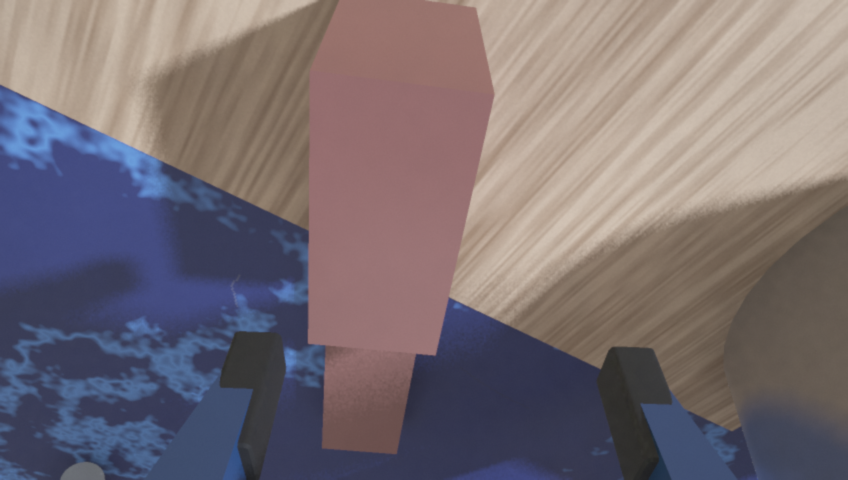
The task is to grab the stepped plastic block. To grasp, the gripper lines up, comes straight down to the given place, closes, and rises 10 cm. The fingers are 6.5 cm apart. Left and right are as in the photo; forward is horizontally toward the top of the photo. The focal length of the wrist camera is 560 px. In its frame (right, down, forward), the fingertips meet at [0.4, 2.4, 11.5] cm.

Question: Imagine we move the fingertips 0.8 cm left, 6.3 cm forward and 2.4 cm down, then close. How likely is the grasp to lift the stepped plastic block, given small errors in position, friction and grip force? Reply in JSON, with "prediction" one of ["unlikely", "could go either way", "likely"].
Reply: {"prediction": "unlikely"}

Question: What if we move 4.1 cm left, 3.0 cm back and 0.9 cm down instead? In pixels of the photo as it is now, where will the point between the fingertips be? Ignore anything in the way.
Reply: [277, 405]

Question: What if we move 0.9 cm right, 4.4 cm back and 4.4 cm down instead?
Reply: [466, 337]

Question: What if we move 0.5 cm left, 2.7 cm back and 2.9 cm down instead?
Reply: [421, 337]

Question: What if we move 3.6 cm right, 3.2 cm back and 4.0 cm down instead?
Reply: [560, 322]

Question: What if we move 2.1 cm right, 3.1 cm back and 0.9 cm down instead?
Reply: [523, 409]

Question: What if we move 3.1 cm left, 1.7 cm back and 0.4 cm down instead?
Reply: [308, 391]
